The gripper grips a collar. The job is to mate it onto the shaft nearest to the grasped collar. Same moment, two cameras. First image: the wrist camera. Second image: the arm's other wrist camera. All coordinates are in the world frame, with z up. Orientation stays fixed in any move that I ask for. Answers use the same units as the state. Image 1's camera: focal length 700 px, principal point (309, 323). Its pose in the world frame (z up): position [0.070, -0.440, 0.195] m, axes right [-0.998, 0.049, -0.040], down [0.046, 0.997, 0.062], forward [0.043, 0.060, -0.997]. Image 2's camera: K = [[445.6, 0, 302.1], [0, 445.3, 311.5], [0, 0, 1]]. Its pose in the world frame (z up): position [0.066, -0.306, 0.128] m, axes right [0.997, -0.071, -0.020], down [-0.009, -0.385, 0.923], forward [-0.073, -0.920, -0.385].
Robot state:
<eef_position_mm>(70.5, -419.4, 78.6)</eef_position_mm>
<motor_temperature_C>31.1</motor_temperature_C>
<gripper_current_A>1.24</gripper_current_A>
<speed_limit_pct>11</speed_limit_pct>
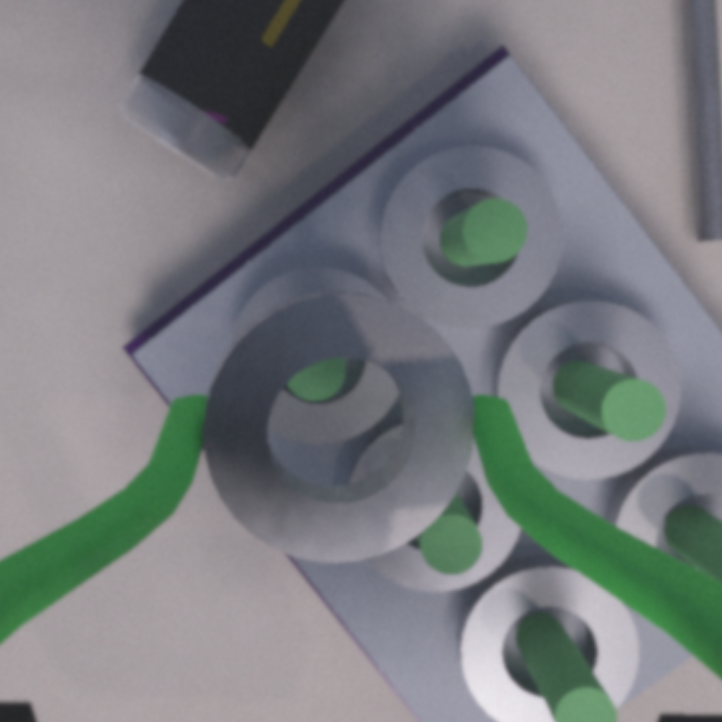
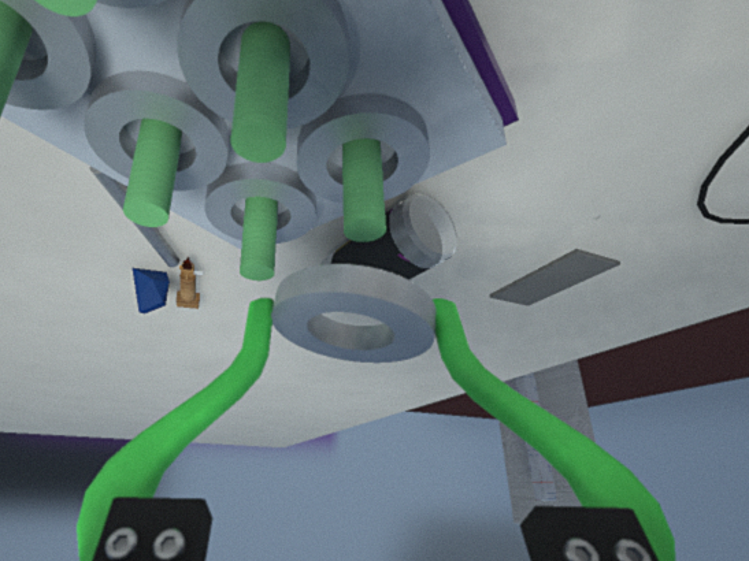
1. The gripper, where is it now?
(70.5, -419.4, 78.6)
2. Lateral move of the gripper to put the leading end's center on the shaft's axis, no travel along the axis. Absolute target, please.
(74.5, -424.2, 78.6)
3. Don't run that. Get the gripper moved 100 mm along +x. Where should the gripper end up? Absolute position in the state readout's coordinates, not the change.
(170.5, -419.4, 78.6)
